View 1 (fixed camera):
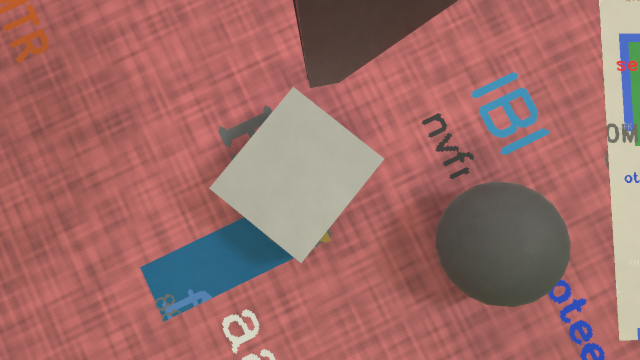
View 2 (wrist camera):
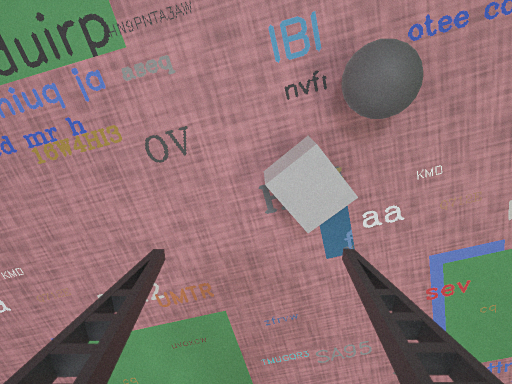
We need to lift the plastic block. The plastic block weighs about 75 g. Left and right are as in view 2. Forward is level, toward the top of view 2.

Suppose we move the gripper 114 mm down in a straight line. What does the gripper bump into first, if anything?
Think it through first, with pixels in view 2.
Path of the gripper's tip: (253, 254) to (253, 172)
Height above the table: 134 mm to 20 mm
After 101 mm, a finger hits the plastic block at (308, 181).
Answer: The plastic block
